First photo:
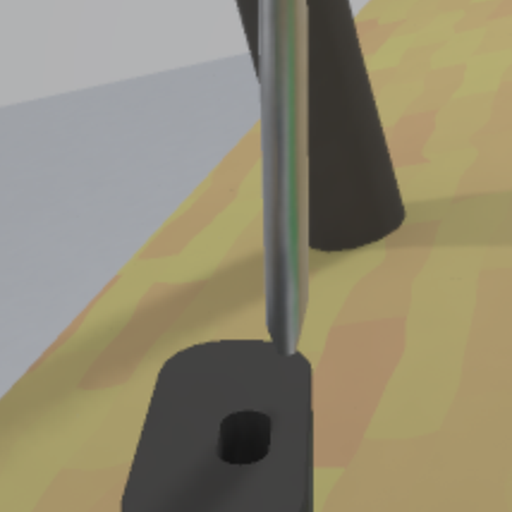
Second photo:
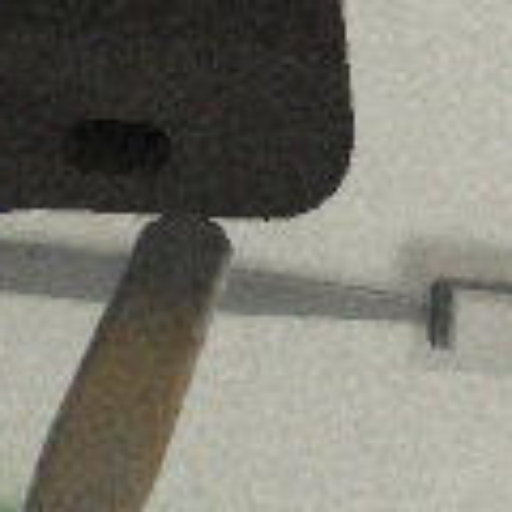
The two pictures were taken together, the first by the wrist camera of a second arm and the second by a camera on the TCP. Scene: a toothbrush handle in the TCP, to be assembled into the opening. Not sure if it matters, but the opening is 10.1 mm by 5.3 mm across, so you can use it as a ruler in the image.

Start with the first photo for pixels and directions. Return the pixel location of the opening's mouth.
(244, 436)
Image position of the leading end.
(288, 341)
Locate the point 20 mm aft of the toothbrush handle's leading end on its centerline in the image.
(285, 174)
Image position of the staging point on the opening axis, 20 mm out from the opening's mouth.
(240, 255)
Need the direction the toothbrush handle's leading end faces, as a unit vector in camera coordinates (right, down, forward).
[-0.01, 0.92, 0.38]
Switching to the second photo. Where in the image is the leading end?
(194, 226)
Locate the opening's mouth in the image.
(116, 147)
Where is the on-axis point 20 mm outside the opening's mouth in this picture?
(98, 244)
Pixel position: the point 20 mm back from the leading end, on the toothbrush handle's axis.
(151, 334)
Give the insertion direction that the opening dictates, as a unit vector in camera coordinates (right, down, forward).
[0.05, -0.25, 0.97]
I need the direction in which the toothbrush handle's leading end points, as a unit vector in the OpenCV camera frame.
[0.19, -0.24, 0.95]
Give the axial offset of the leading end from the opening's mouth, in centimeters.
0.68
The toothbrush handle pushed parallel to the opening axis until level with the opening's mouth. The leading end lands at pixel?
(197, 194)
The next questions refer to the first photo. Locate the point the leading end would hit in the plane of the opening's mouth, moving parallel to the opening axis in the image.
(289, 398)
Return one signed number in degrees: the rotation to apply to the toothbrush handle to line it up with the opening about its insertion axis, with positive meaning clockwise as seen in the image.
-8
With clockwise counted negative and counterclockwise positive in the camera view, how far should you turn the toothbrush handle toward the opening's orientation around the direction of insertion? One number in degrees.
+8°
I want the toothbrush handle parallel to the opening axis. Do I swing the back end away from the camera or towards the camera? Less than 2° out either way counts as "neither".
Away
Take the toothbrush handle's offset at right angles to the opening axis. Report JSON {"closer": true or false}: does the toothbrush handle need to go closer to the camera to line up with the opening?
{"closer": true}
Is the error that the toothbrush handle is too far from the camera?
Yes
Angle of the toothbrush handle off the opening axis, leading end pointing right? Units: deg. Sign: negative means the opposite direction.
0
